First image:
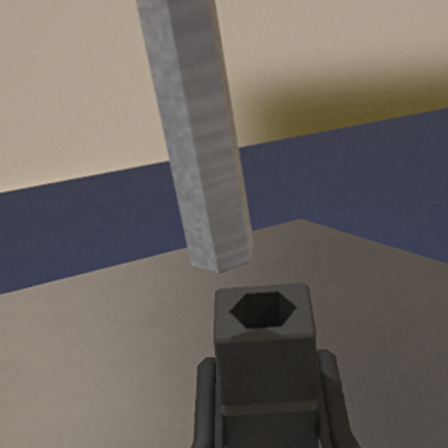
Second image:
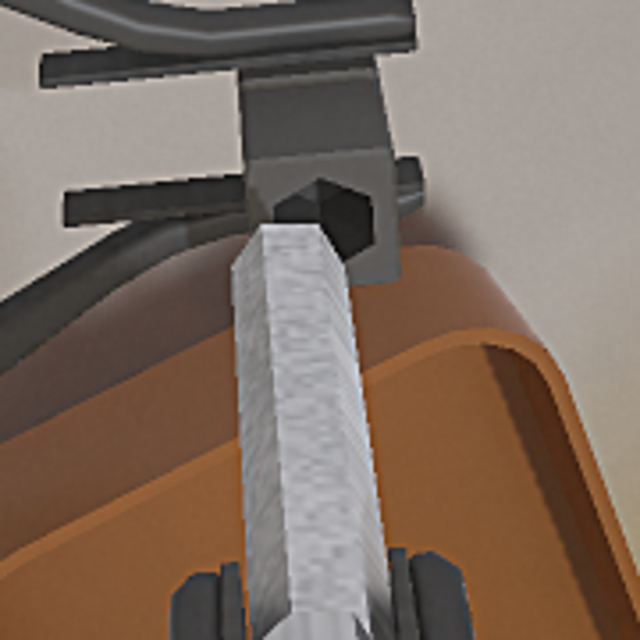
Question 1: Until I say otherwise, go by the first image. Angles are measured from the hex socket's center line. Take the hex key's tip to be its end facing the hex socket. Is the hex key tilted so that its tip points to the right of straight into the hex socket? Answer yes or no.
yes
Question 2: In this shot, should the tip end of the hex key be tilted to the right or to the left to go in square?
It should be tilted to the left.
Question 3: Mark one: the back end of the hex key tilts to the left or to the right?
left
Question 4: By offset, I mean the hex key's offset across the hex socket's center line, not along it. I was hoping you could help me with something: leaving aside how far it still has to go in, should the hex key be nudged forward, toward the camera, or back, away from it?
back
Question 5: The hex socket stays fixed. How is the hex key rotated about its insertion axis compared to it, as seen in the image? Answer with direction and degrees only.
counterclockwise 23 degrees
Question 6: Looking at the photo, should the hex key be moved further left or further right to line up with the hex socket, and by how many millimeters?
Further right, 5 mm
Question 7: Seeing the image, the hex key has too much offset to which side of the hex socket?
The left
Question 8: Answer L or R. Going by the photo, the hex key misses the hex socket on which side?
L
